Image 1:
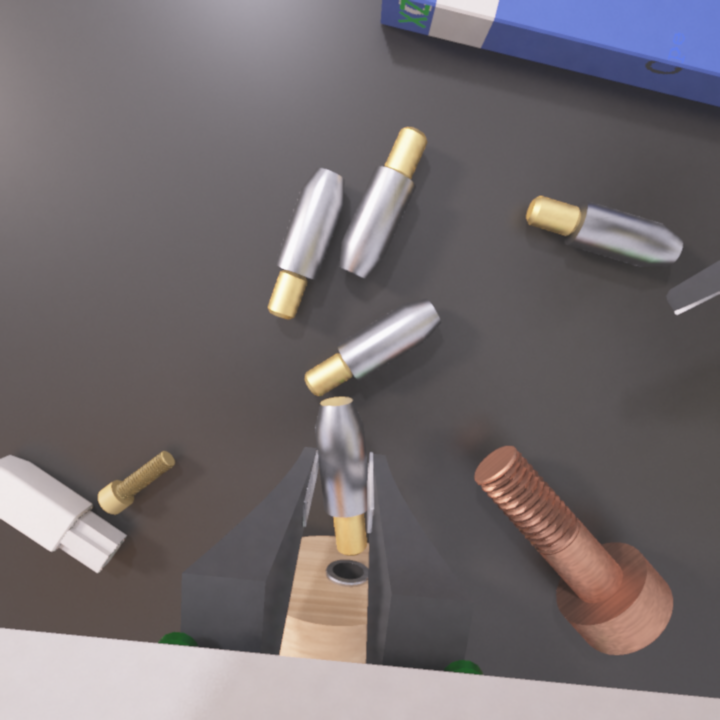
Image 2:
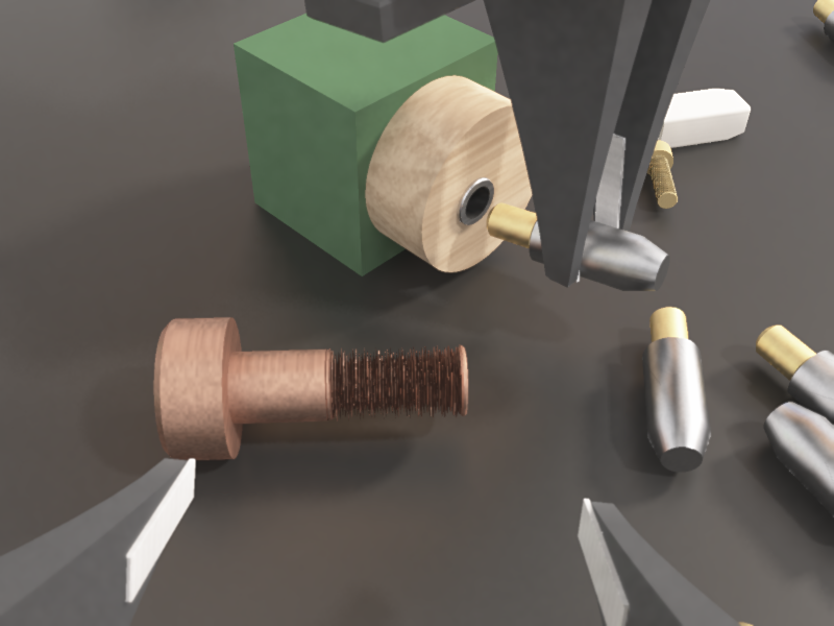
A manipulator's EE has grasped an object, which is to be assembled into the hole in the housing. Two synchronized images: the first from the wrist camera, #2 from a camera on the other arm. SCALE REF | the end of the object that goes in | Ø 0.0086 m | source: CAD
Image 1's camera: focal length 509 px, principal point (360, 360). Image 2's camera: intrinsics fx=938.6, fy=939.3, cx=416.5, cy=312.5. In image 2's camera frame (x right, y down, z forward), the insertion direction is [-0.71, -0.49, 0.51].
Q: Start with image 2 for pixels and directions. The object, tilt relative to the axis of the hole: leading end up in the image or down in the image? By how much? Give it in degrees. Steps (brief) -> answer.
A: Leading end at (492, 218)
30 mm back along its center line: (603, 254)
If it were straight, that would be at (589, 274)
The difference has a component of 24.9 px up in the image
At about 4.32 px/mm, that's 24.9 / 4.32 = 5.8 mm
Its back end leans asin(5.8 / 30) = 11° that way, so its leading end points down in the image
Answer: 11° down
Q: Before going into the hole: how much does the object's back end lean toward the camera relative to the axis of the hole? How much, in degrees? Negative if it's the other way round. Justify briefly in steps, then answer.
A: If it were straight, the object would be seen about 60° from end-on
It's seen about 66° from end-on
Its back end leans 66 - 60 = 6° away from the camera, so its leading end points toward the camera
Answer: -6
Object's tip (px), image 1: (352, 550)
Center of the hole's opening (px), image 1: (348, 570)
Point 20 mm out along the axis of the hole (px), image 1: (355, 504)
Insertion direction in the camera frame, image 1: [-0.10, 0.99, 0.12]
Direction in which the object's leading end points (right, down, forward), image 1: [0.09, 0.98, 0.20]
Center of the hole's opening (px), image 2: (477, 202)
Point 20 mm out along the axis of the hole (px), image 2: (539, 238)
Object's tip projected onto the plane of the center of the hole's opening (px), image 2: (475, 208)
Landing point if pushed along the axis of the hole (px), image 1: (350, 568)
